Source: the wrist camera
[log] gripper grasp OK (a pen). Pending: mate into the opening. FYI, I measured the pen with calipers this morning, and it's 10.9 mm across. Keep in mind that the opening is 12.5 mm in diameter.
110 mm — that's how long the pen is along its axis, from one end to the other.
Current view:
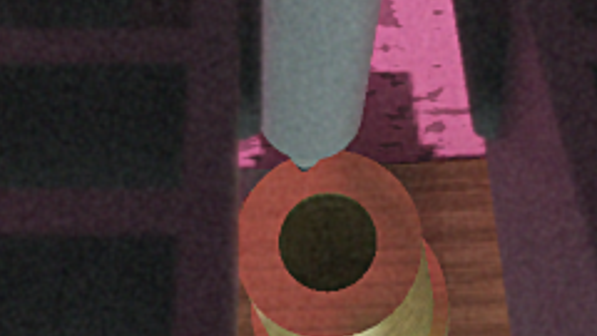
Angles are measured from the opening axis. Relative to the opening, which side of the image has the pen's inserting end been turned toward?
Left
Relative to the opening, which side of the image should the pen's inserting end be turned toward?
Right
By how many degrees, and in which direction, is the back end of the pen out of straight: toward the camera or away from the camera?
4°, toward the camera
